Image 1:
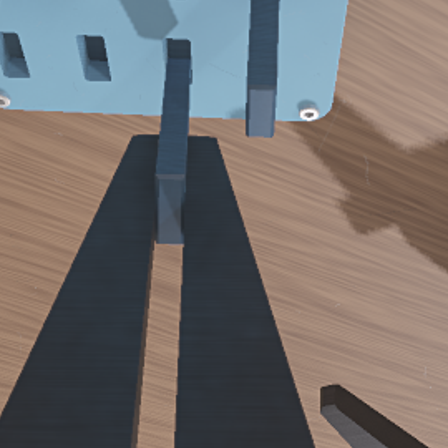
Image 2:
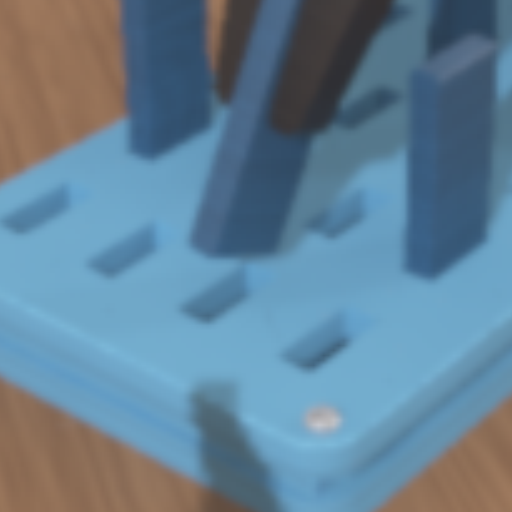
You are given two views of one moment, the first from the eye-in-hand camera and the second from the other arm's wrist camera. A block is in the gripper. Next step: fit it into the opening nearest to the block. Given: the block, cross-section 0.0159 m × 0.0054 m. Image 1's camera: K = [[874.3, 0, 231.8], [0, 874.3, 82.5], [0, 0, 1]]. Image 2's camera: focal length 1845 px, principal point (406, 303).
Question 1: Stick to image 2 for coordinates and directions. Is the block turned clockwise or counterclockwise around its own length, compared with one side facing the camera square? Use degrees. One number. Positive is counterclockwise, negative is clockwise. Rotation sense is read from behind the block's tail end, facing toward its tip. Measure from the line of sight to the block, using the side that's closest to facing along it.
-36
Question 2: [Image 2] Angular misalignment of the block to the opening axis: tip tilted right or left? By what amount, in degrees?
left, 18°
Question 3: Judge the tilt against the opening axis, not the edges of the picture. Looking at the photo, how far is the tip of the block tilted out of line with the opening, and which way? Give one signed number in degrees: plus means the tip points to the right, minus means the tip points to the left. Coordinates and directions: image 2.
-18°
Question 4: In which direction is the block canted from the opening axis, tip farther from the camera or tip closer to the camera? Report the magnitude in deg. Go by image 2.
closer, 15°
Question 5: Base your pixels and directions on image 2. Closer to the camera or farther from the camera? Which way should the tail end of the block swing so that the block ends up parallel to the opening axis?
closer
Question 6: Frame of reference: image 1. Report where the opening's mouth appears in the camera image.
(177, 62)
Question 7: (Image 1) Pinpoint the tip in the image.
(178, 88)
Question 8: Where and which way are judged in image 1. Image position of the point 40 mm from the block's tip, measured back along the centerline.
(171, 192)
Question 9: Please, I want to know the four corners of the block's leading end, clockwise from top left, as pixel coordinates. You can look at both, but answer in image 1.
(168, 58), (188, 59), (187, 116), (168, 116)
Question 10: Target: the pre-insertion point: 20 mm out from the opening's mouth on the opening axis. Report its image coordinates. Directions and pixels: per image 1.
(169, 133)
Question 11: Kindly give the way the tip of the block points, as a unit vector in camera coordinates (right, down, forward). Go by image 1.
[-0.02, -0.48, 0.87]
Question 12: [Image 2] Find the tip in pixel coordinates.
(231, 251)
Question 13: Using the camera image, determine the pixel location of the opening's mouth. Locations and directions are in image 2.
(228, 291)
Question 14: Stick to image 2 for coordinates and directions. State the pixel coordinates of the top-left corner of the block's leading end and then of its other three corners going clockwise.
(189, 248), (251, 243), (273, 255), (210, 260)
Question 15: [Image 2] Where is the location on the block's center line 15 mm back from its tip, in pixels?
(260, 160)
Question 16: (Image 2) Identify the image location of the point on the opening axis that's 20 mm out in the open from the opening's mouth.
(224, 181)
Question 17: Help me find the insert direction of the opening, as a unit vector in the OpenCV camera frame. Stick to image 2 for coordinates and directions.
[-0.03, 0.82, 0.57]
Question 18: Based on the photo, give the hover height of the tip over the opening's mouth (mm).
8 mm
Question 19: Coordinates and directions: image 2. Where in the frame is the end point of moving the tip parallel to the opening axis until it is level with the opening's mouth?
(233, 293)
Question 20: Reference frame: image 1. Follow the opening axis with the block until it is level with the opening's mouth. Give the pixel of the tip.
(181, 62)
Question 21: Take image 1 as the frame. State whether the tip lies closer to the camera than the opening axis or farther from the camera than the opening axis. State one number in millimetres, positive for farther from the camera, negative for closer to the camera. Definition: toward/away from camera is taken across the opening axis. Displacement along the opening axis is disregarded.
0
